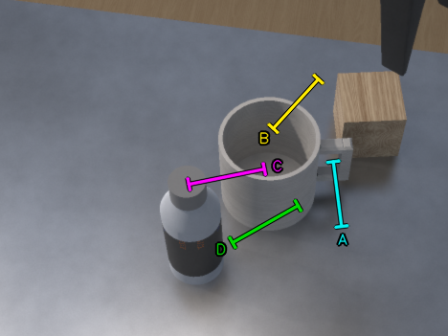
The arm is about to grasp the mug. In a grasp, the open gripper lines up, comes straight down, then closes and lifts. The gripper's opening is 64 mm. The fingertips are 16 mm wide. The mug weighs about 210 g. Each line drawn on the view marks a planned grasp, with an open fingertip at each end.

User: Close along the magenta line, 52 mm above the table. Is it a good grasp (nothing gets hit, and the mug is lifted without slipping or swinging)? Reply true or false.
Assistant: true
